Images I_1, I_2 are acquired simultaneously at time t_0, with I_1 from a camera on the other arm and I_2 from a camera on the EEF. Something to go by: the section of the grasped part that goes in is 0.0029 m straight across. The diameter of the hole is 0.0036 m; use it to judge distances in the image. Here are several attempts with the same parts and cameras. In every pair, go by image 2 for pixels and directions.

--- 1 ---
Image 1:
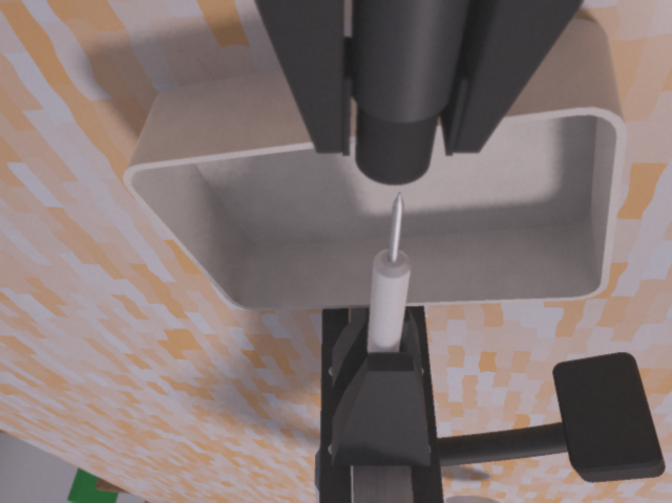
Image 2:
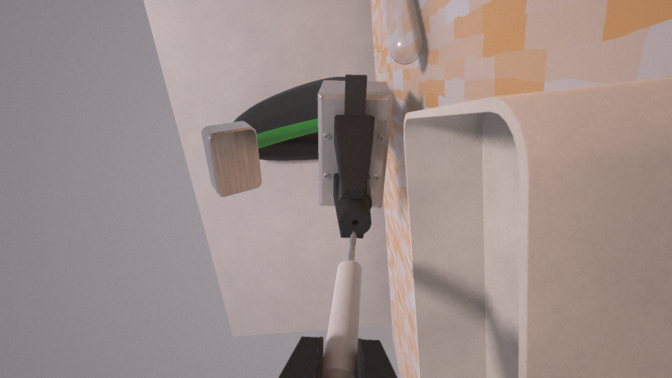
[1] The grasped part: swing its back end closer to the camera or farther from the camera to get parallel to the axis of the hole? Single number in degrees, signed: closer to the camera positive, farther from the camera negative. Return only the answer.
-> -1
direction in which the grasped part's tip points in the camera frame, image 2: [0.11, -0.46, 0.88]

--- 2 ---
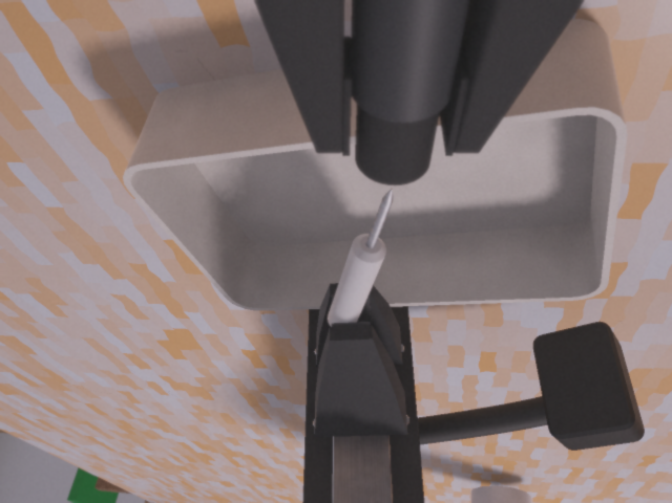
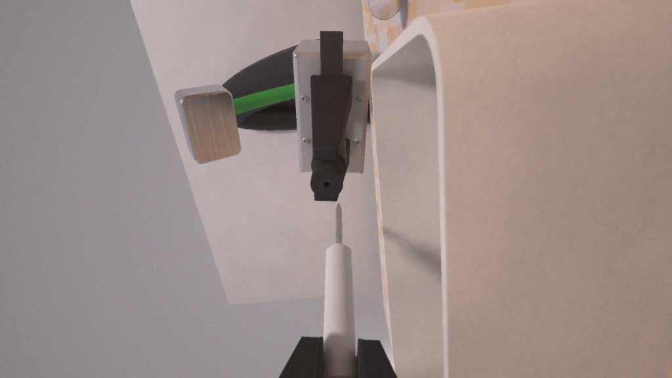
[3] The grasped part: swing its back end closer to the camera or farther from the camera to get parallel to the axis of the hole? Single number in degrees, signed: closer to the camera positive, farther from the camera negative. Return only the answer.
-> 9
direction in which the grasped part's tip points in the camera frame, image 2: [0.00, -0.68, 0.73]

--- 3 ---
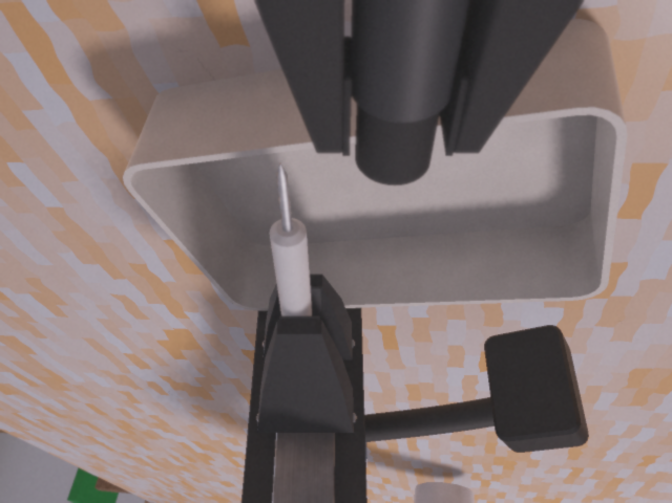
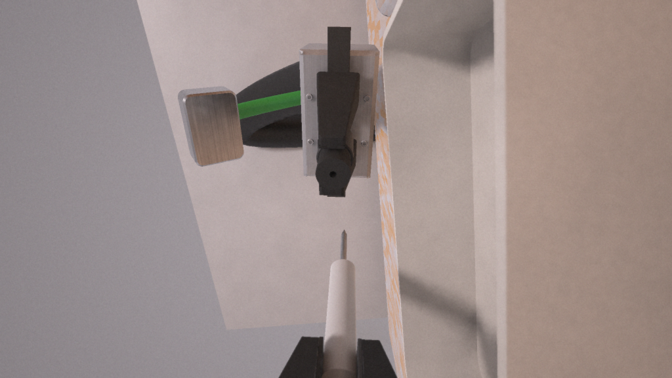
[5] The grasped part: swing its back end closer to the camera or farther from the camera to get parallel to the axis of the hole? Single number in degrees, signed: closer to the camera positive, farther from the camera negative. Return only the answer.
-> 0
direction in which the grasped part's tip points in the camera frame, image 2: [0.04, -0.47, 0.88]

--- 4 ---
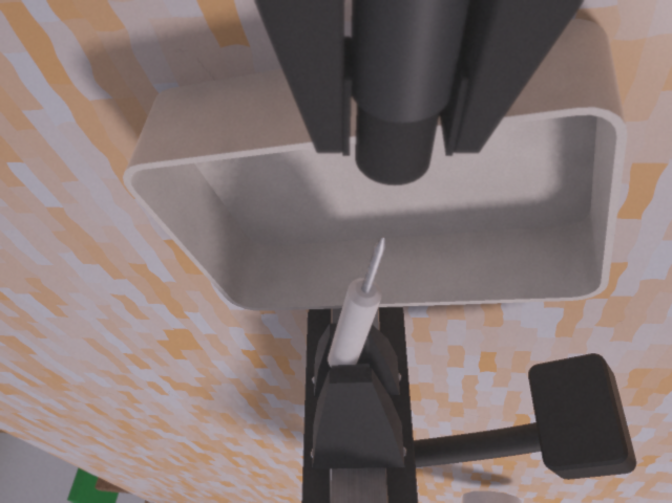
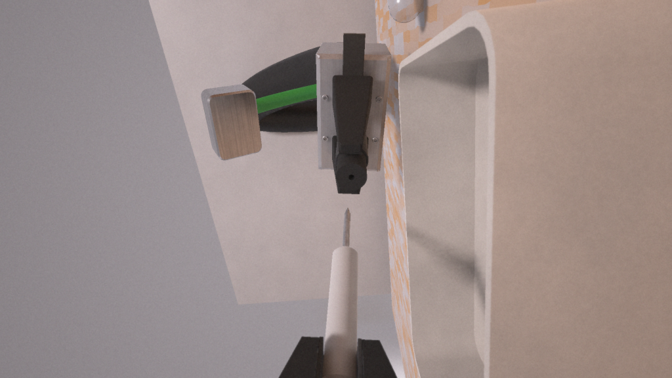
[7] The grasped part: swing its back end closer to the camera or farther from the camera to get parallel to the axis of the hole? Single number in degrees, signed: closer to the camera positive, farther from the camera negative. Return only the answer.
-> 8
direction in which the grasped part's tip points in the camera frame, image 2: [0.06, -0.65, 0.76]

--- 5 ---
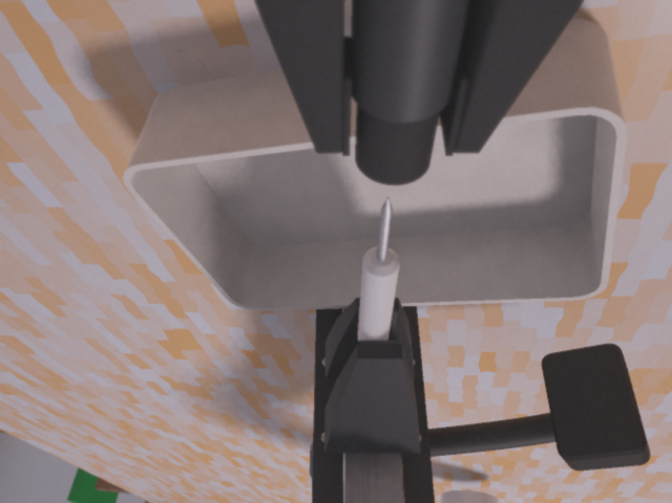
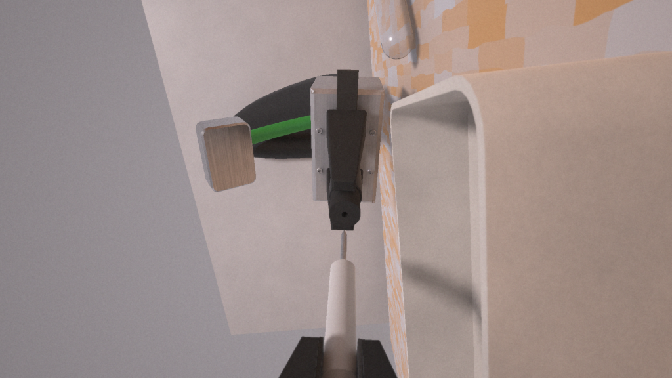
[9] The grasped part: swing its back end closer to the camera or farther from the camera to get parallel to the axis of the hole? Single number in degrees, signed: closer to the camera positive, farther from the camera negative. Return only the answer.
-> 0
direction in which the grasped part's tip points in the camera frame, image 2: [0.04, -0.47, 0.88]

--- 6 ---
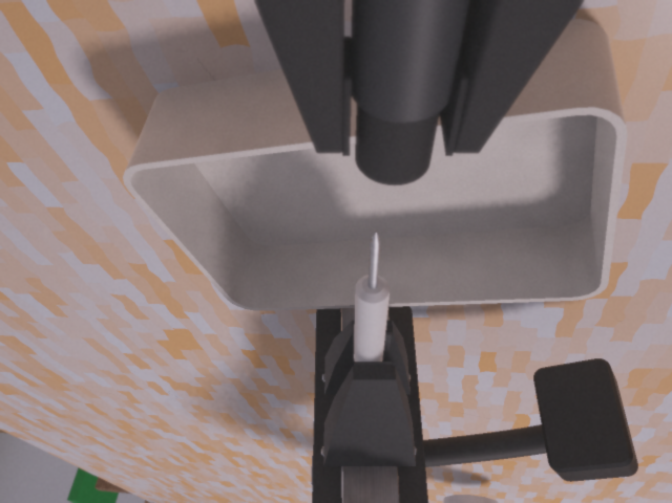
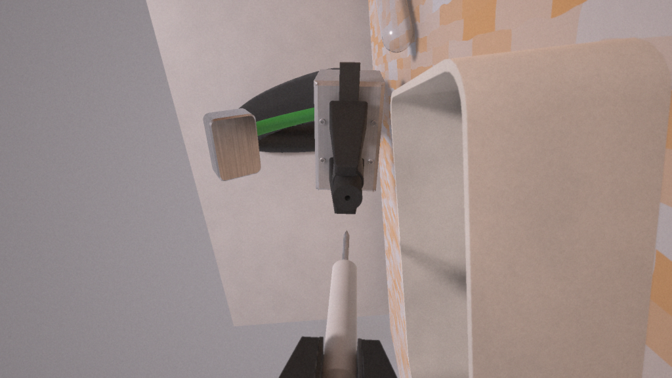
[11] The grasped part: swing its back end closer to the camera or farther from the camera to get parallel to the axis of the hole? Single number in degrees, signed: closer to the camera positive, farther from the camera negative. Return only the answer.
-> -1
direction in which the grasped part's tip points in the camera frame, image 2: [0.06, -0.47, 0.88]
